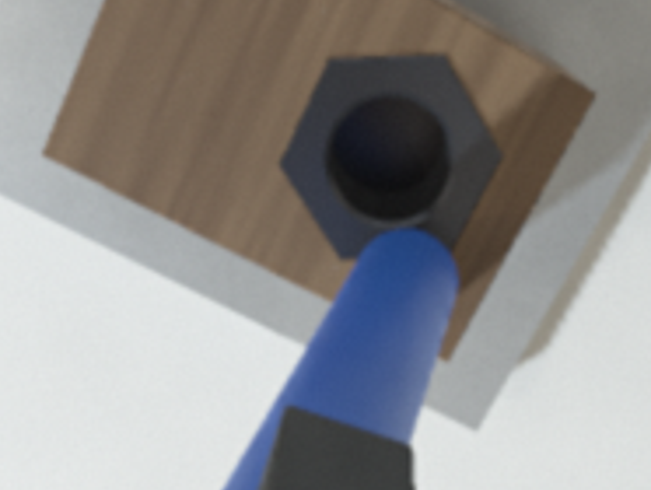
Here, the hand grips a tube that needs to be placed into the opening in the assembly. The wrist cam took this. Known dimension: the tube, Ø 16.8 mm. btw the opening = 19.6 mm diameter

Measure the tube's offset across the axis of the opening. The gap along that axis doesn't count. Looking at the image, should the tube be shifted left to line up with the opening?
Yes

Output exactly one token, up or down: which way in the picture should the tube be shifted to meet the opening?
up

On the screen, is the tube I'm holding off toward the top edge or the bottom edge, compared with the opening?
bottom

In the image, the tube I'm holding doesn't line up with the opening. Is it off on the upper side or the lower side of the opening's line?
lower

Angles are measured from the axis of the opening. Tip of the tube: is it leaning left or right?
Right.

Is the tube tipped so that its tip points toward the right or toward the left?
Its tip points toward the right.

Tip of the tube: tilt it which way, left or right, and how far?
8° to the left
